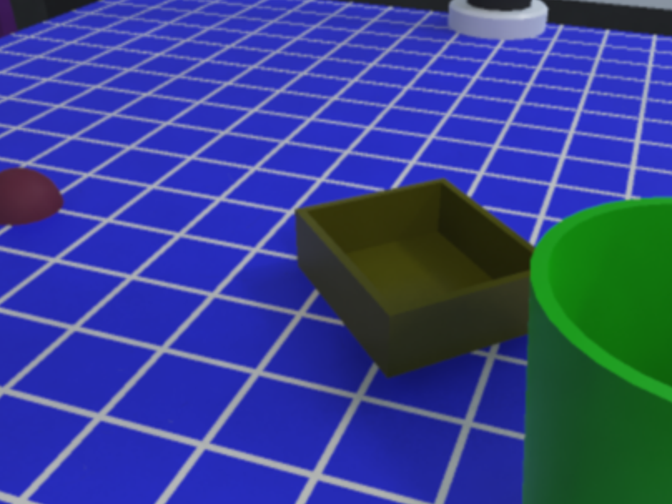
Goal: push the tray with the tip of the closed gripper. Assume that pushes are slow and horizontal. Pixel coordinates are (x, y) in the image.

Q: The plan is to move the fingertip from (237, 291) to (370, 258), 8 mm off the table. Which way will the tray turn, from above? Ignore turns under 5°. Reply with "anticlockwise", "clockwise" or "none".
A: clockwise
